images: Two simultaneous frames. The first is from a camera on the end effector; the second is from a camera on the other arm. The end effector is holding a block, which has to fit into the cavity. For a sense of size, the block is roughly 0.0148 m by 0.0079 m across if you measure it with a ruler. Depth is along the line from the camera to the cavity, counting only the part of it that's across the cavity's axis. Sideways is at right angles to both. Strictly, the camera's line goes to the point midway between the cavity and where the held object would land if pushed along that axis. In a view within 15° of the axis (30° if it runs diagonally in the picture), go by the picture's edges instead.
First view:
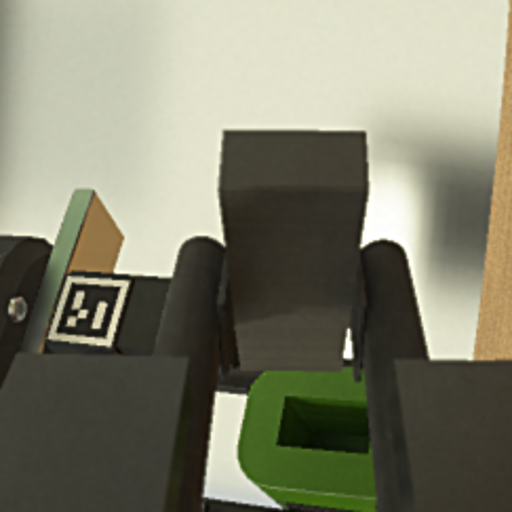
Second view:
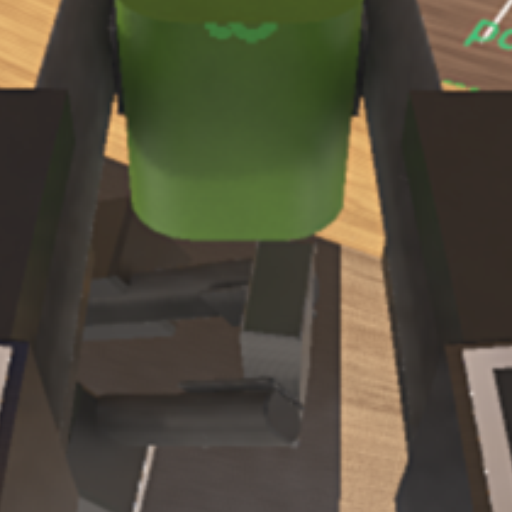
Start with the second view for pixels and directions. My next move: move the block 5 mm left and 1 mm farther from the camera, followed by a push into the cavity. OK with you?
No. Tilt the block's tail end 2° left and 14° closer to the camera, pivoting on its leading end. Twist it 10° clockwise, as seen from its tail end. Then make that move, and slide it straight in.
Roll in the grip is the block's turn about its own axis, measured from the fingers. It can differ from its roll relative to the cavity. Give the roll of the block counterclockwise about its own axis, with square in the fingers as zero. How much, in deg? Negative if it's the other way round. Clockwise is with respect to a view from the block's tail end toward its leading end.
0
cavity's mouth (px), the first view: [325, 424]
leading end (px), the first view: [291, 347]
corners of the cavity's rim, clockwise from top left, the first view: [285, 395], [375, 402], [368, 454], [275, 445]
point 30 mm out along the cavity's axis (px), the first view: [281, 354]
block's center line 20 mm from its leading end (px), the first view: [292, 280]
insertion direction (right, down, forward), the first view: [0.23, 0.46, 0.86]
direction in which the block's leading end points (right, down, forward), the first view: [-0.02, 0.48, 0.88]
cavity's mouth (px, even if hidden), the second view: [244, 150]
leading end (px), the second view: [278, 286]
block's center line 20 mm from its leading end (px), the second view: [279, 349]
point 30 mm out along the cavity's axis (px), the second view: [242, 318]
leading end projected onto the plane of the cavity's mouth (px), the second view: [285, 158]
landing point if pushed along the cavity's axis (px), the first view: [321, 398]
